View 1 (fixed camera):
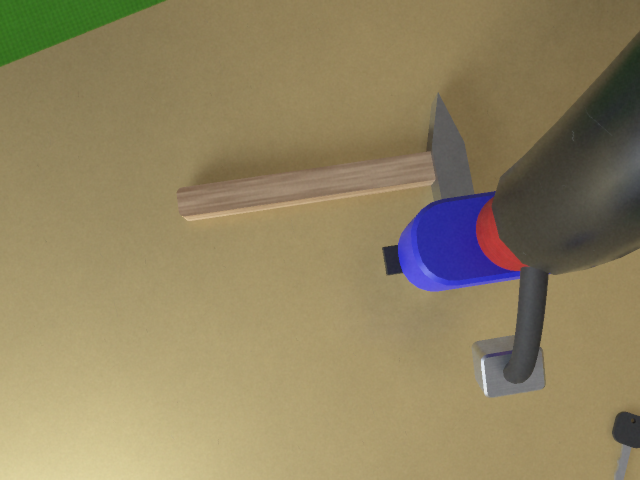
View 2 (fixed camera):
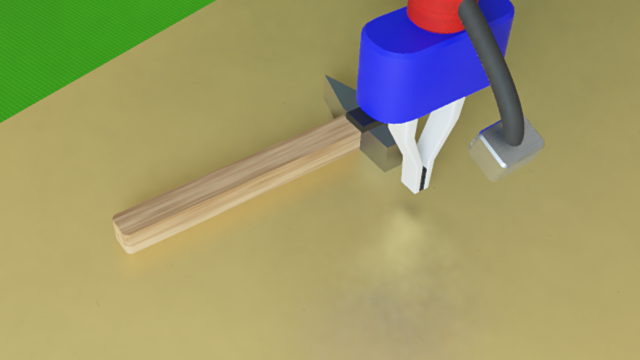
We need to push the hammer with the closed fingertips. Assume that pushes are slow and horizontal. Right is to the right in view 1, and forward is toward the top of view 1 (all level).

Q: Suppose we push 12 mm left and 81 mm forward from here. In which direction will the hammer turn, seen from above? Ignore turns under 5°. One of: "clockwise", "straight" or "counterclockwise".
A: straight
